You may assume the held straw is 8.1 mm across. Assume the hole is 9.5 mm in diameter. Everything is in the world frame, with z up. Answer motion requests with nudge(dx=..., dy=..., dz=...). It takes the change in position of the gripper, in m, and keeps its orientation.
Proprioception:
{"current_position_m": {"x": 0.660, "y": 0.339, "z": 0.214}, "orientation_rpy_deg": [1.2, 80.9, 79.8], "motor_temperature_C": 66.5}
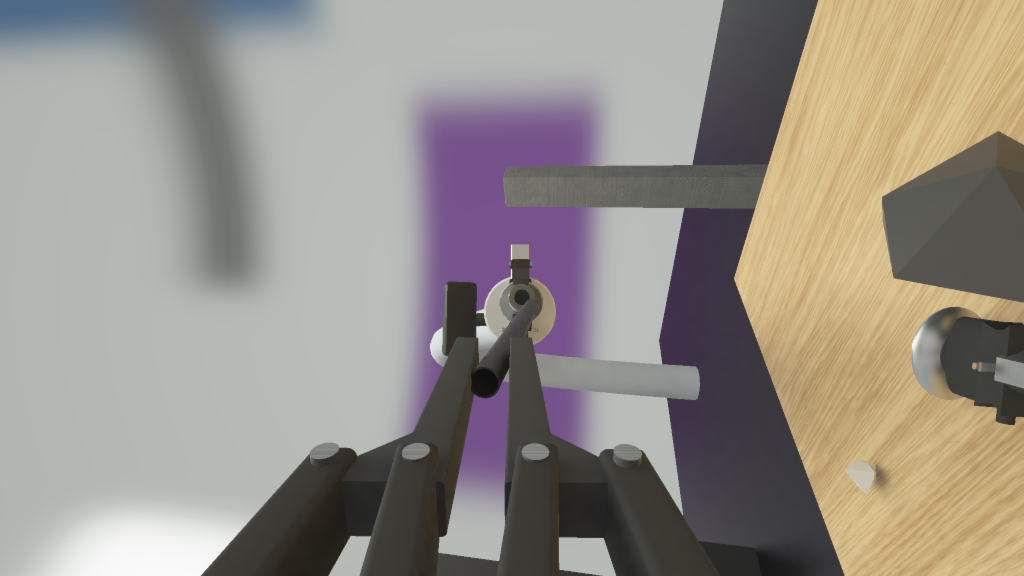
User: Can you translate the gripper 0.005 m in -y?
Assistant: nudge(dx=0.000, dy=-0.005, dz=0.000)
